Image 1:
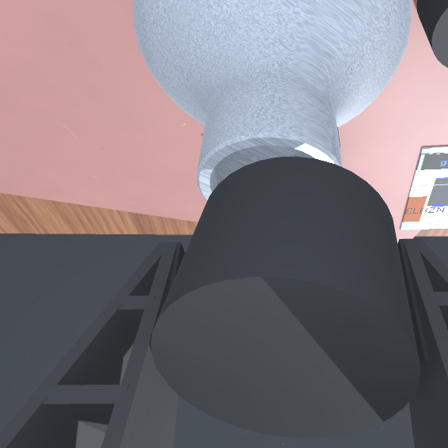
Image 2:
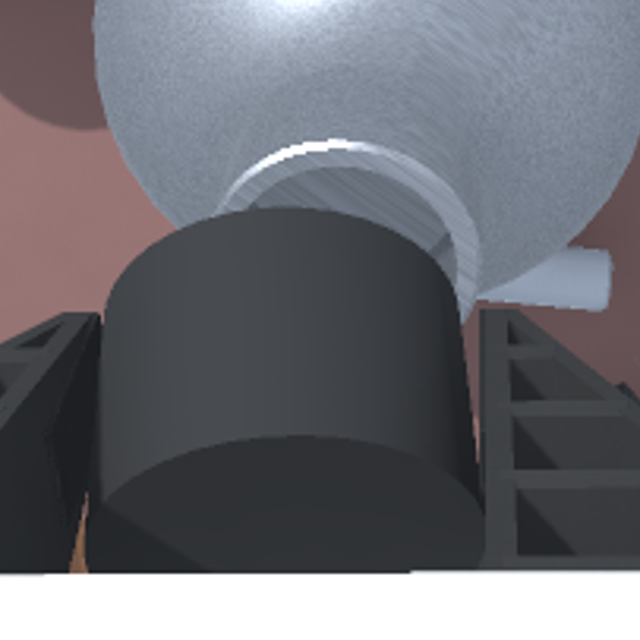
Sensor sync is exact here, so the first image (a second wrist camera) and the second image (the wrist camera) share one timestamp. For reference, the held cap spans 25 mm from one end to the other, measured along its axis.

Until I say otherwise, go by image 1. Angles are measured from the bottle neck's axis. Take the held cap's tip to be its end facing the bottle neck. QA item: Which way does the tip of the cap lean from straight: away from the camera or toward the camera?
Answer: The tip leans 17° away from the camera.

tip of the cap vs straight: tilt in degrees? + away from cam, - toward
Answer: +17°

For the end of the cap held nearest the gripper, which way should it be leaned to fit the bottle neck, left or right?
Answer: right
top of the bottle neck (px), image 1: (270,186)
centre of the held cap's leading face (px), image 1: (296,237)
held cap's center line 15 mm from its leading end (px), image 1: (288,305)
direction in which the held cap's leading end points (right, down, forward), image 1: [0.11, -0.53, 0.84]
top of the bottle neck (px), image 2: (343,268)
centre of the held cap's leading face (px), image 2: (284,328)
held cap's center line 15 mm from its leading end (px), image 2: (286,454)
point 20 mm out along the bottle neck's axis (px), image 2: (326,378)
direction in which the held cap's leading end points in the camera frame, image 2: [-0.10, -0.74, 0.66]
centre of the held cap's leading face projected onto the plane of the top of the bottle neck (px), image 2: (297,267)
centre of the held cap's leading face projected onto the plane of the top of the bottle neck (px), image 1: (294,186)

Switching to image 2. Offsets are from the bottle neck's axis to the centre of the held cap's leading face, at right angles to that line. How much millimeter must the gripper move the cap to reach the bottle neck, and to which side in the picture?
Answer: 5 mm to the right

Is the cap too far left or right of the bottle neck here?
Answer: left

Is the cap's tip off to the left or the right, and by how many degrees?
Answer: The left, 9°
